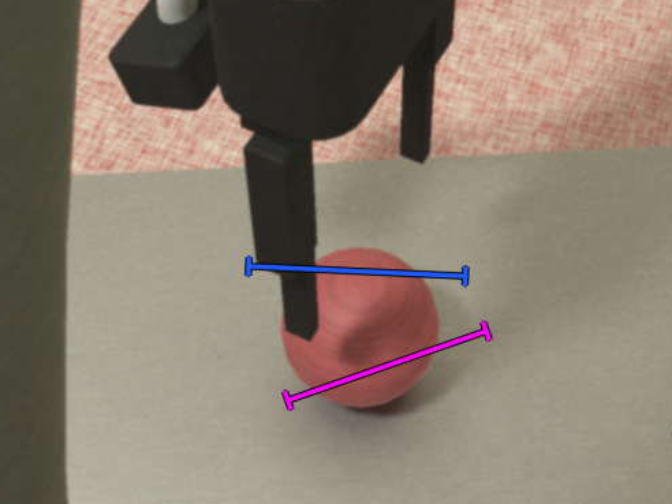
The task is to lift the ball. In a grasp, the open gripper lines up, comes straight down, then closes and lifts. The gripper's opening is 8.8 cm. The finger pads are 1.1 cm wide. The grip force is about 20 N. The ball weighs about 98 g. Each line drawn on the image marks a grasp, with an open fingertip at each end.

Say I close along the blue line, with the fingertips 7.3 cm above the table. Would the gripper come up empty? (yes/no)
yes
